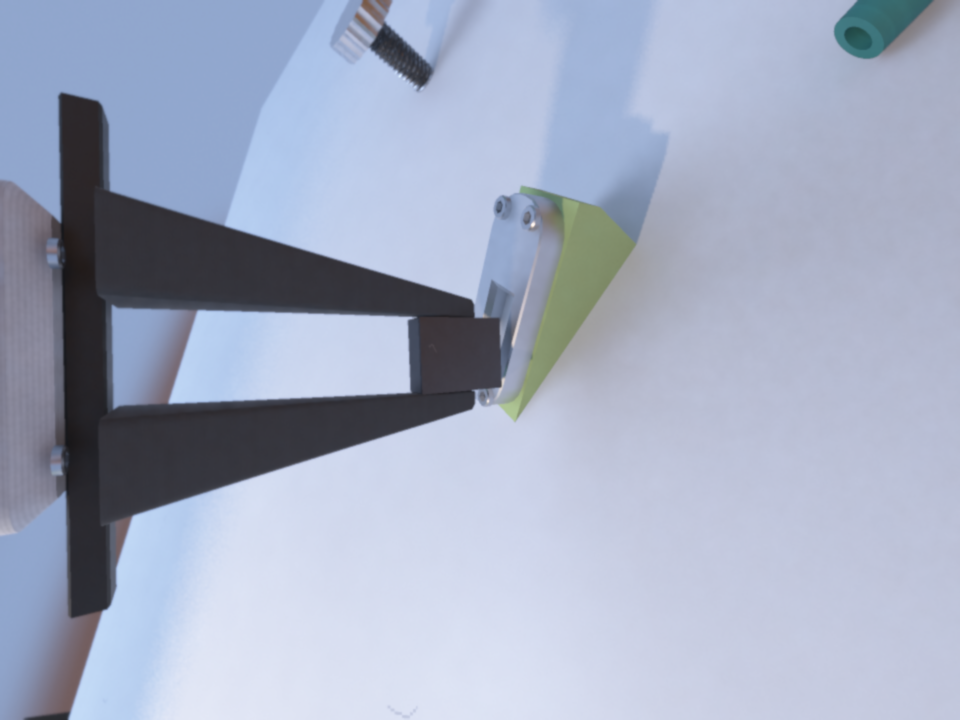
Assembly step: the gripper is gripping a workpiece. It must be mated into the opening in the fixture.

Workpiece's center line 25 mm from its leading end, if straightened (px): [416, 354]
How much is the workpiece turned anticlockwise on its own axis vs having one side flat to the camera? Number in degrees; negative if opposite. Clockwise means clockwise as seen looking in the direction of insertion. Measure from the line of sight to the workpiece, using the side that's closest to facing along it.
-1
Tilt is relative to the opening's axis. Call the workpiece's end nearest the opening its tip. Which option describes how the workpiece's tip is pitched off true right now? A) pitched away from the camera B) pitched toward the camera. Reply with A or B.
B
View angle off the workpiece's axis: 59°
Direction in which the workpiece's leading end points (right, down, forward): [0.87, -0.04, 0.48]
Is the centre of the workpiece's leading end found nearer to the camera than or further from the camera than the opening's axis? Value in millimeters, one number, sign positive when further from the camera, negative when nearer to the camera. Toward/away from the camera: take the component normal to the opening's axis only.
-6.2
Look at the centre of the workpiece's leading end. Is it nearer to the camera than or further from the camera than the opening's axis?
Nearer
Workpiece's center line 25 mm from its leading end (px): [414, 355]
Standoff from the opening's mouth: 3.9 mm
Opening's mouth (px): [493, 324]
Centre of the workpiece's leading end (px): [493, 352]
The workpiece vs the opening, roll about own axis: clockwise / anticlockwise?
Anticlockwise
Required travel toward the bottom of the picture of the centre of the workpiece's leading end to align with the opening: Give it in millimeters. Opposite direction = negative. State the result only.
-8.5
